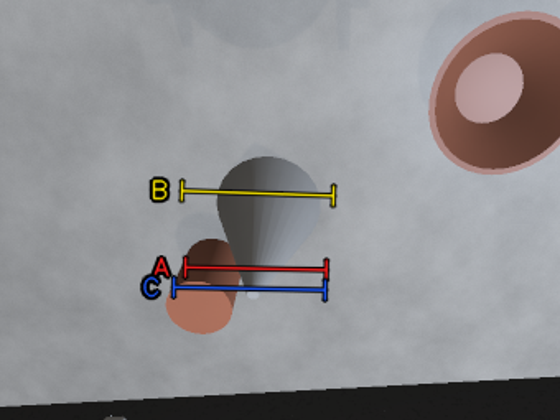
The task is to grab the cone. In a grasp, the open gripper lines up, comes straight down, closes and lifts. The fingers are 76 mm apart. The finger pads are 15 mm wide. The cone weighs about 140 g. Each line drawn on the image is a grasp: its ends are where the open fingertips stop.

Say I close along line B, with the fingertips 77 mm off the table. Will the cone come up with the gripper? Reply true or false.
false
